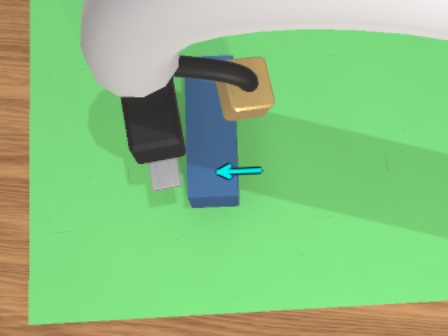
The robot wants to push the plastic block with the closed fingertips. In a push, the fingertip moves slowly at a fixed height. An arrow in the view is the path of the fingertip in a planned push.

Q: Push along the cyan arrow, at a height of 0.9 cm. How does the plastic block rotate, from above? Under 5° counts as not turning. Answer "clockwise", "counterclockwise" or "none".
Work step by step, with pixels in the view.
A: The push goes from [260, 170] to [219, 172].
In the view, it goes mostly left.
The center of mass is at [212, 132]. Projected to the push's height, it's at [213, 136].
The push's line passes below the center of mass.
Pushing left, below the center of mass, turns it clockwise.
Answer: clockwise
